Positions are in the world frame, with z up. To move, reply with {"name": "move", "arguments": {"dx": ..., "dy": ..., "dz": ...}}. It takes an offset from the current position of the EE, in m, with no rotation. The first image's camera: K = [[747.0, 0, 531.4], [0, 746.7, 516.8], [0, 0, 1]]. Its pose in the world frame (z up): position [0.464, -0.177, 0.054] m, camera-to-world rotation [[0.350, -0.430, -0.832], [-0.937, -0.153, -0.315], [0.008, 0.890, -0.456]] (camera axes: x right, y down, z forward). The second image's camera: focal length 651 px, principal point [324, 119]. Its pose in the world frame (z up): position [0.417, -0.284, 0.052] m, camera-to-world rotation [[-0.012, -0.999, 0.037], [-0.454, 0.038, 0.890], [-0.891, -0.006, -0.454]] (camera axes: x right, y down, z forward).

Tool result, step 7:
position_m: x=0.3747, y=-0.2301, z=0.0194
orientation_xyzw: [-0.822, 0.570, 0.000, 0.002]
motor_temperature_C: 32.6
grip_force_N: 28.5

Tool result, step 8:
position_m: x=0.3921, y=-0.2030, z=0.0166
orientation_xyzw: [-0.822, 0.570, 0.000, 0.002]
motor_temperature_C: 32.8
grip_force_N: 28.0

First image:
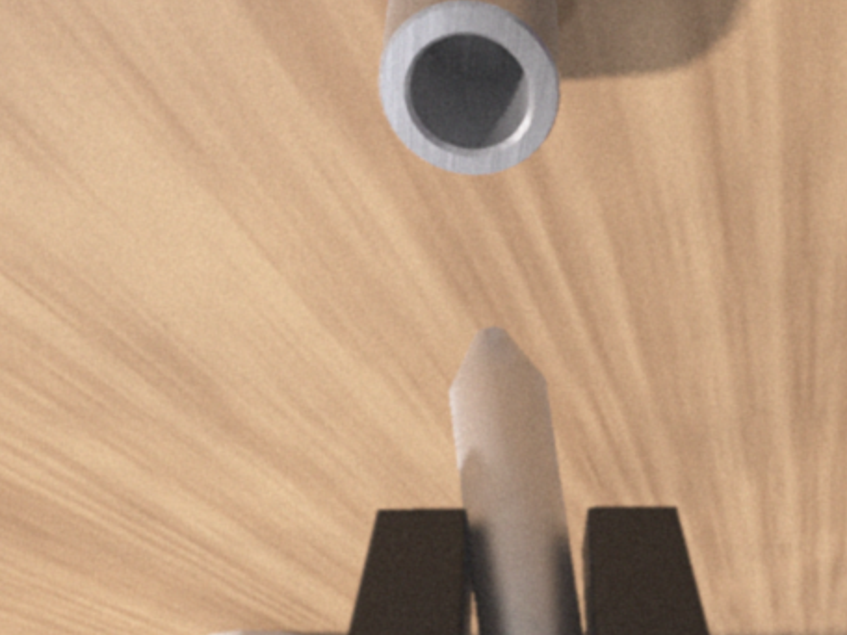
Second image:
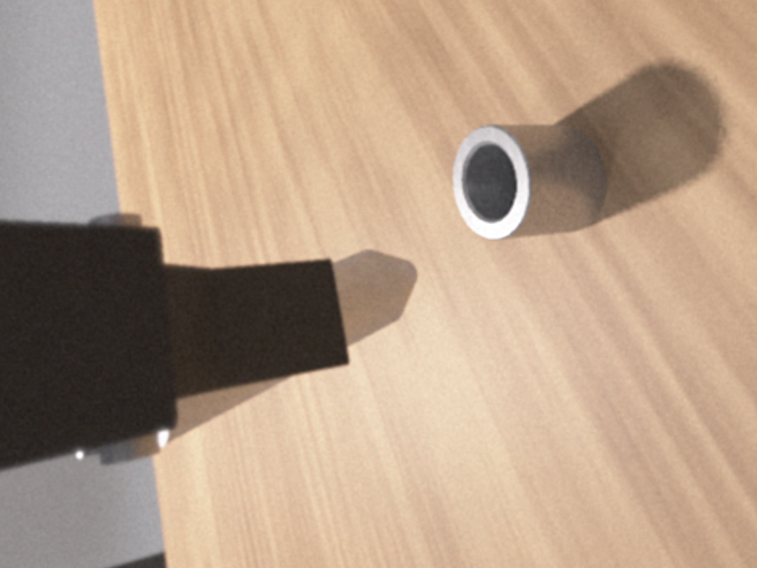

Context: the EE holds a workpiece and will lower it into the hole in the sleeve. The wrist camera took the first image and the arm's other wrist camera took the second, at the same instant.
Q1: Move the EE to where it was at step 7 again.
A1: {"name": "move", "arguments": {"dx": -0.0174, "dy": -0.0271, "dz": 0.0028}}
